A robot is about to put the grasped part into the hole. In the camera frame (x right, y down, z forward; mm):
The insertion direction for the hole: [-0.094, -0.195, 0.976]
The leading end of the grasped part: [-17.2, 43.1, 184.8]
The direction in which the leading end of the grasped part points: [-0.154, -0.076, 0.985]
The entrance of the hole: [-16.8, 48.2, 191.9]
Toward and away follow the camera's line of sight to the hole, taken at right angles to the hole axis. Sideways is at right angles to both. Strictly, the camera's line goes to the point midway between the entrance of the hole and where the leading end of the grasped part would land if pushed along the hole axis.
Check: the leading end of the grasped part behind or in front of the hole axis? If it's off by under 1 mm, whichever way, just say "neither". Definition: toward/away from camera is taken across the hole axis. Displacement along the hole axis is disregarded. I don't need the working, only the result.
In front
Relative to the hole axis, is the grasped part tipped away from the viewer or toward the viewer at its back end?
Toward
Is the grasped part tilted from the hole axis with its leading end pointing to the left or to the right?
Left
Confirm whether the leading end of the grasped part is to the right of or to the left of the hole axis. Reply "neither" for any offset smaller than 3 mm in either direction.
neither
